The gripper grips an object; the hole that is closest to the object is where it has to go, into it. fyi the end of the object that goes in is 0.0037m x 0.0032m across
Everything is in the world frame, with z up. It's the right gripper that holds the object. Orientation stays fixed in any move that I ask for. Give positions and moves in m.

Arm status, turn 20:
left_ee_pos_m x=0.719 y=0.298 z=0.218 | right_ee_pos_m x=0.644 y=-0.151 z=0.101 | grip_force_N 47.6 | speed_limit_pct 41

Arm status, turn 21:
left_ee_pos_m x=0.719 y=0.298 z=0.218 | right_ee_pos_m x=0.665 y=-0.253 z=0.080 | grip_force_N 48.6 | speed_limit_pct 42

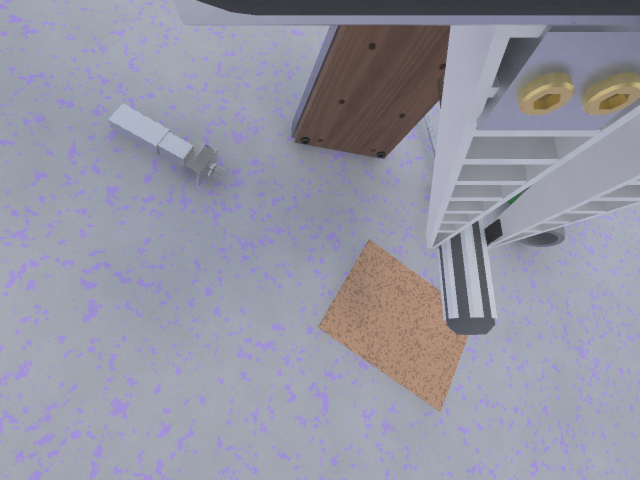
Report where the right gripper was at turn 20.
x=0.644 y=-0.151 z=0.101
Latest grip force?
48.6 N
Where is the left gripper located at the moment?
x=0.719 y=0.298 z=0.218
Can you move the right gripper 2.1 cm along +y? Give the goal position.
x=0.665 y=-0.232 z=0.080
